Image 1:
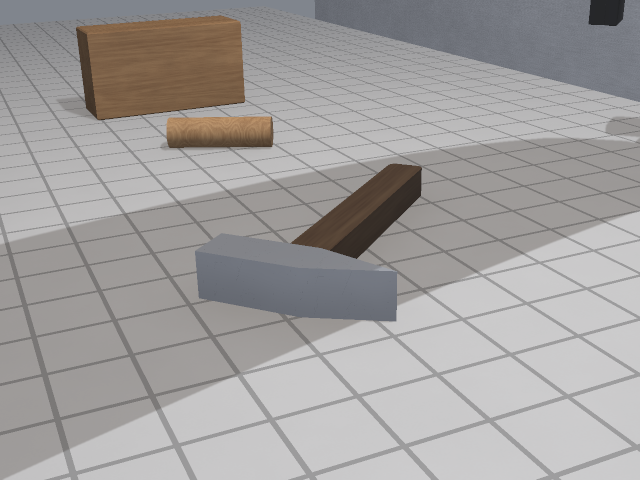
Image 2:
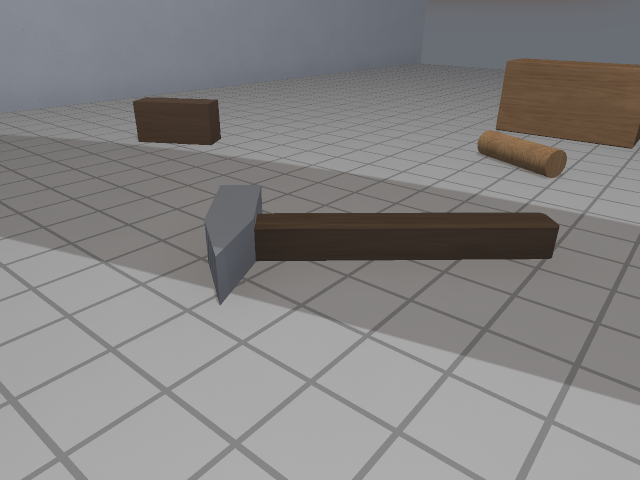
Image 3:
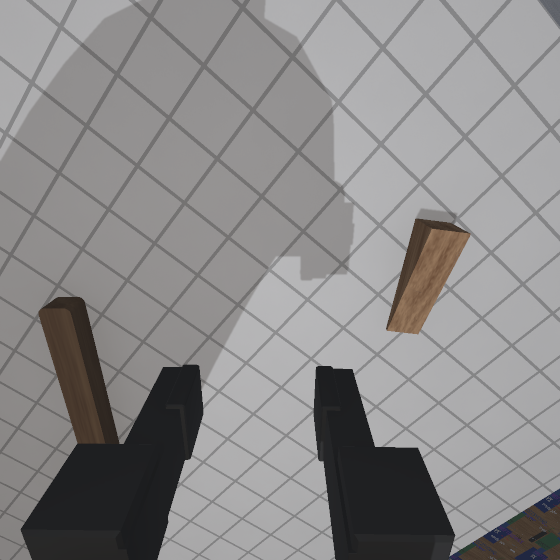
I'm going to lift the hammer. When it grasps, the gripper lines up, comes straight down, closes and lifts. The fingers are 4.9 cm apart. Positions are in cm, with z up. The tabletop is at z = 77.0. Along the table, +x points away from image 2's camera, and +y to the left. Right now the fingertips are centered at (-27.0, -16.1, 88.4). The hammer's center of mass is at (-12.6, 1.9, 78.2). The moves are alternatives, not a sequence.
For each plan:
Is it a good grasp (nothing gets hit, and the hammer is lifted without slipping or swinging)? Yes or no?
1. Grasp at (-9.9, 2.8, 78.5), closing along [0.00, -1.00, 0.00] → Yes
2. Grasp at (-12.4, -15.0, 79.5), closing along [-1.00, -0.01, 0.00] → No
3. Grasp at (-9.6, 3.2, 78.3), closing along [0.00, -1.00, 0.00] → Yes
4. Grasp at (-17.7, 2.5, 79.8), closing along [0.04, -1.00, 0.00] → No
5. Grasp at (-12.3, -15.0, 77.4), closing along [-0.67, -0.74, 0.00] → No
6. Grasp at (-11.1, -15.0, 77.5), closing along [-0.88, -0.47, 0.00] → No
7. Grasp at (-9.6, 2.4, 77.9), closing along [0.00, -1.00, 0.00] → Yes
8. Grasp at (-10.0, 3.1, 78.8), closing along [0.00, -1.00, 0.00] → Yes
